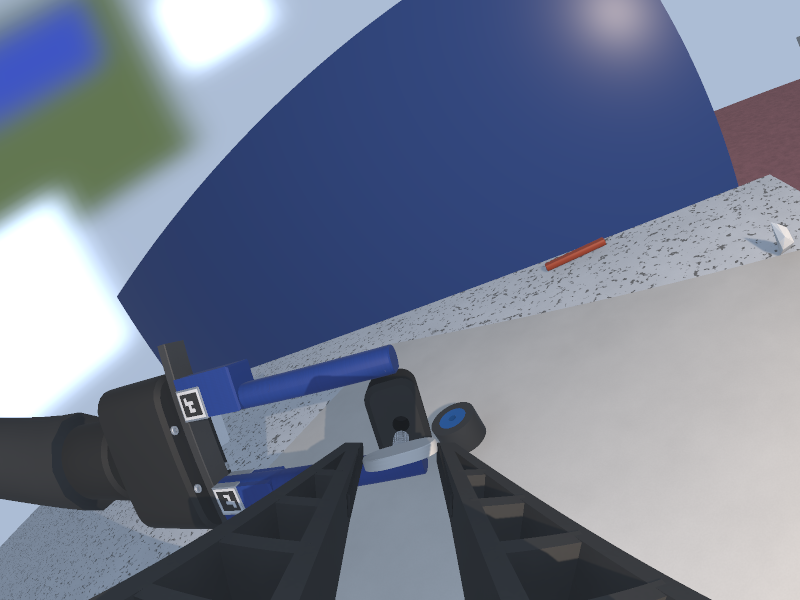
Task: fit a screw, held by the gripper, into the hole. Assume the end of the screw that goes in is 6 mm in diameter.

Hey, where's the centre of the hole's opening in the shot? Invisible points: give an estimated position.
(400, 424)
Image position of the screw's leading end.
(401, 437)
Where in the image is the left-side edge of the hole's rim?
(392, 424)
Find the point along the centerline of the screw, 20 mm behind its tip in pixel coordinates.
(400, 448)
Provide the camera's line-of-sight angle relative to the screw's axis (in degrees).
10
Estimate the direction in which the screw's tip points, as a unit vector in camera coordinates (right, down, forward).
[0.02, 0.17, 0.99]
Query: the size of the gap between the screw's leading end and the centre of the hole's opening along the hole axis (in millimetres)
12
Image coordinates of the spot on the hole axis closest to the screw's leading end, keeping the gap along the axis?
(401, 433)
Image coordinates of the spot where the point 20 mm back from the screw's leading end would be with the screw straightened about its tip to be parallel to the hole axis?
(401, 457)
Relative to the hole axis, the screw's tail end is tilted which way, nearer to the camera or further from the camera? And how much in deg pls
10° nearer
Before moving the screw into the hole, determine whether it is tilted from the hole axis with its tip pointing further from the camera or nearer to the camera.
Further
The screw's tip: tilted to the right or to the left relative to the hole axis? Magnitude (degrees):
1° right
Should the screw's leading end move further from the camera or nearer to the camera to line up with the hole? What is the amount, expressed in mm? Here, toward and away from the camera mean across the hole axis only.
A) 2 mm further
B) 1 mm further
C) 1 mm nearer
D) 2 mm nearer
D
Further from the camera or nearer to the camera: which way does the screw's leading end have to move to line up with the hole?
Nearer
